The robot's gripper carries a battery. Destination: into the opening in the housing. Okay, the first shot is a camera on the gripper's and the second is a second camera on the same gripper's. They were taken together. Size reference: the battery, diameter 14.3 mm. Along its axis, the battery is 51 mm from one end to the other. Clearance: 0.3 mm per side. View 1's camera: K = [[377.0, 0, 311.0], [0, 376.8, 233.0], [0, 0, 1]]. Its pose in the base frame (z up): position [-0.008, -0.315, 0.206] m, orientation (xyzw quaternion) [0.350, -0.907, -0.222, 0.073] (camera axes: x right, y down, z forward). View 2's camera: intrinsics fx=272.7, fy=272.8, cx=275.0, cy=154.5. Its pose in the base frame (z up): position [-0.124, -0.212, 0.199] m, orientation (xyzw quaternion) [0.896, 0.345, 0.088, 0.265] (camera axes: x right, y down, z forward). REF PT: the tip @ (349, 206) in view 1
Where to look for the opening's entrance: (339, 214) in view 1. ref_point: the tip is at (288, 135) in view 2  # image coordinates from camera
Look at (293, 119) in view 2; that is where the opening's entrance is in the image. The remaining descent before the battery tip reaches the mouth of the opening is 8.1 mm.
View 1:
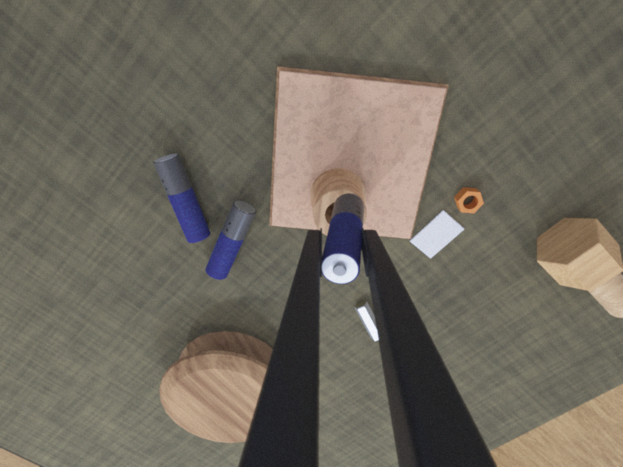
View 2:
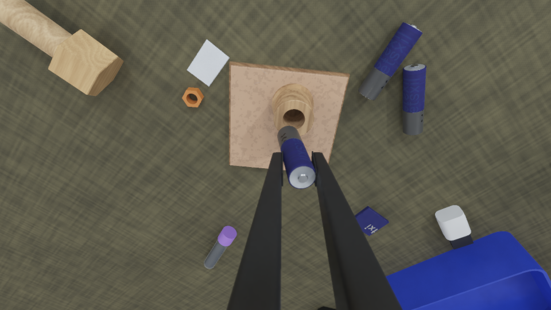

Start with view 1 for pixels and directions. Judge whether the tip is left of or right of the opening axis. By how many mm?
right, 5.0 mm

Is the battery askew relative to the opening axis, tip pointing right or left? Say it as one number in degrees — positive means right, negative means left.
8

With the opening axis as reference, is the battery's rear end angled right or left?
left

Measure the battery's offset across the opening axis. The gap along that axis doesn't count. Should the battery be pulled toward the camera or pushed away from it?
pushed

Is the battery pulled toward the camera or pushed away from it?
pulled

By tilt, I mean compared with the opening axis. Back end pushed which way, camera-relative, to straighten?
Toward the camera.

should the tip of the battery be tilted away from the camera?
yes

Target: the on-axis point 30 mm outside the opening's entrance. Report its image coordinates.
(342, 243)

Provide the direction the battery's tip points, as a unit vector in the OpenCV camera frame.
[0.15, -0.51, 0.85]

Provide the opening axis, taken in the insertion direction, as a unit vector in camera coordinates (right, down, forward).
[0.02, -0.45, 0.89]

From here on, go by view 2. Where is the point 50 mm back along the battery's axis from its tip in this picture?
(302, 177)

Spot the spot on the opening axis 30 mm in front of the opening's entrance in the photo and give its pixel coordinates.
(295, 141)

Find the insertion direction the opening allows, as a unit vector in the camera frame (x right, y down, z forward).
[0.03, -0.53, 0.84]

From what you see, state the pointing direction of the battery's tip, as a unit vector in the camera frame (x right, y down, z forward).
[-0.10, -0.48, 0.87]

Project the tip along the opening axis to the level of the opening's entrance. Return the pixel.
(287, 130)

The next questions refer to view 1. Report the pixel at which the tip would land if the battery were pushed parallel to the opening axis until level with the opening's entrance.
(348, 200)

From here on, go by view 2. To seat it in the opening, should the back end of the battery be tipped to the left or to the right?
left

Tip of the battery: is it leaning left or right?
Left.

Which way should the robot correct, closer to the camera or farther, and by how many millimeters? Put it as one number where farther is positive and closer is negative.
-7.5 mm

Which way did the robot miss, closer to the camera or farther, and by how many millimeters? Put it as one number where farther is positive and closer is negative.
+7.5 mm
